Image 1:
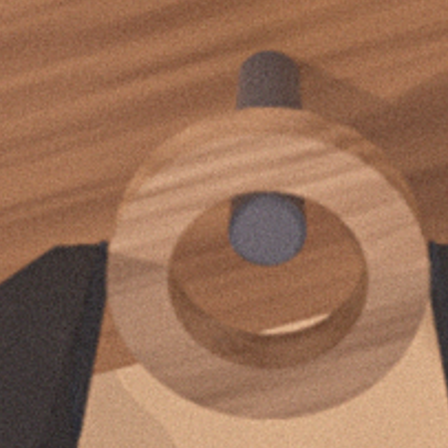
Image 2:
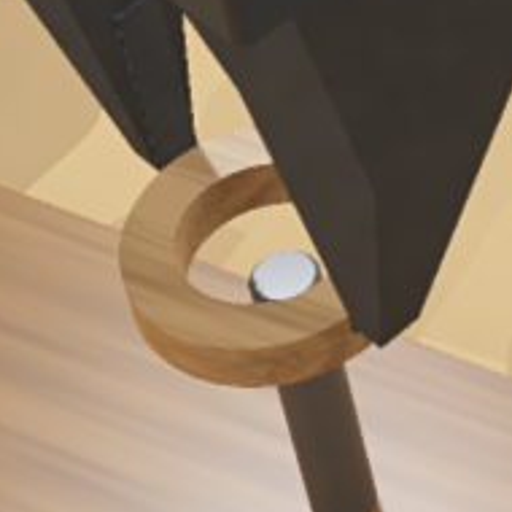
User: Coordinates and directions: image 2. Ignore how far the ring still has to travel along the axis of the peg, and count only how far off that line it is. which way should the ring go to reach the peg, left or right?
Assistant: right

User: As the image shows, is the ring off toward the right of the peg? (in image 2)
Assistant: No

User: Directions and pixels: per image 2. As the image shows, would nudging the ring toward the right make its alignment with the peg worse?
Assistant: No
